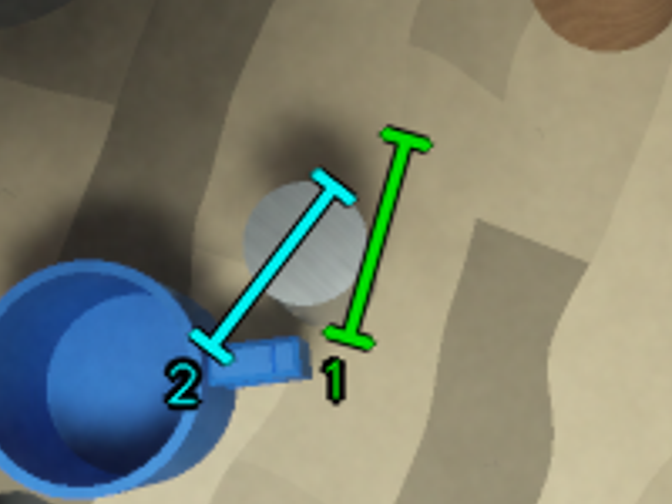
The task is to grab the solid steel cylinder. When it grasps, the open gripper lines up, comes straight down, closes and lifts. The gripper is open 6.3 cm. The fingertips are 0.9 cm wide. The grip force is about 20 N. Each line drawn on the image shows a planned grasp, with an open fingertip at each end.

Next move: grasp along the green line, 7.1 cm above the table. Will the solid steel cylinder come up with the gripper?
No
